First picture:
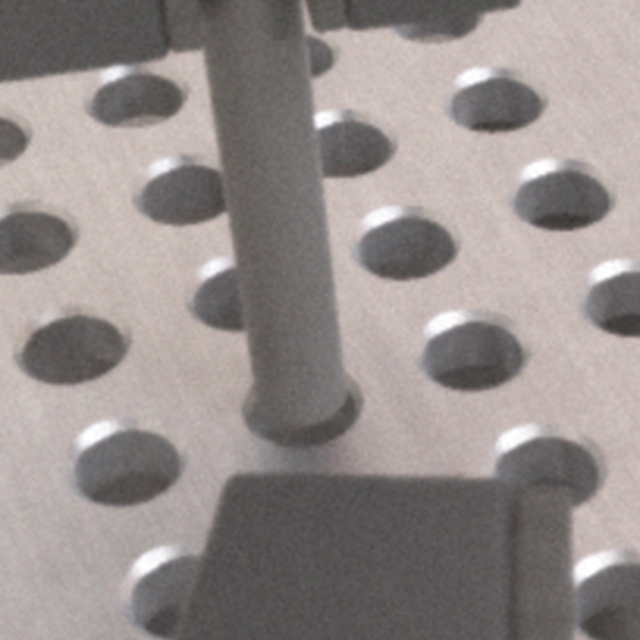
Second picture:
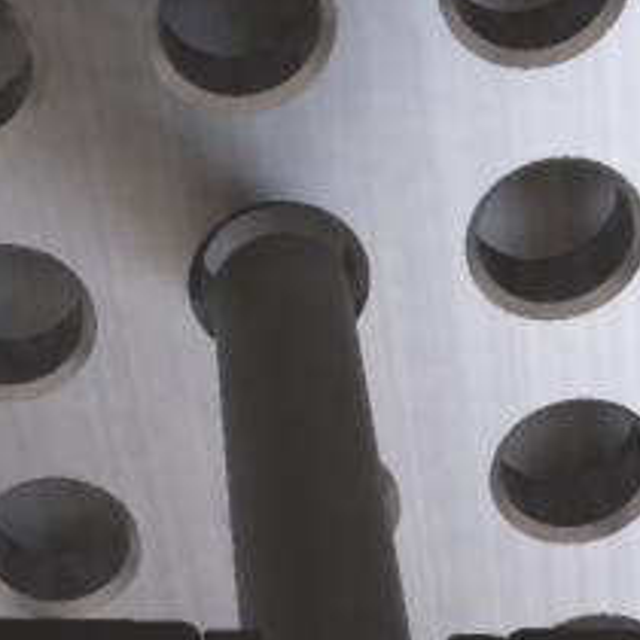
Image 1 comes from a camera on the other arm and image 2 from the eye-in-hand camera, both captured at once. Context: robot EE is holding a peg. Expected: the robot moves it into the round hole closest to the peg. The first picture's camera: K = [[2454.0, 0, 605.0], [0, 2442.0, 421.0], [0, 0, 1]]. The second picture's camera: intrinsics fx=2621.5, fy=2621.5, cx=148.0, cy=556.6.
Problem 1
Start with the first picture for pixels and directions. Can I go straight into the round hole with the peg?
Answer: Yes. It's lined up and straight, so guide it straight in.
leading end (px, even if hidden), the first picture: (302, 402)
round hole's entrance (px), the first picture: (302, 404)
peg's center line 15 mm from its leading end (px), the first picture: (277, 213)
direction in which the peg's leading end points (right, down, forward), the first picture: [0.00, 0.70, 0.72]
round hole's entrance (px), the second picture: (279, 283)
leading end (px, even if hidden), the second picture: (279, 284)
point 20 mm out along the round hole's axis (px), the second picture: (316, 572)
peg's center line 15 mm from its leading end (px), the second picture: (306, 492)
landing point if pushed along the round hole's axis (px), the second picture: (279, 283)
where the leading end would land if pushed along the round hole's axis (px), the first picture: (302, 404)
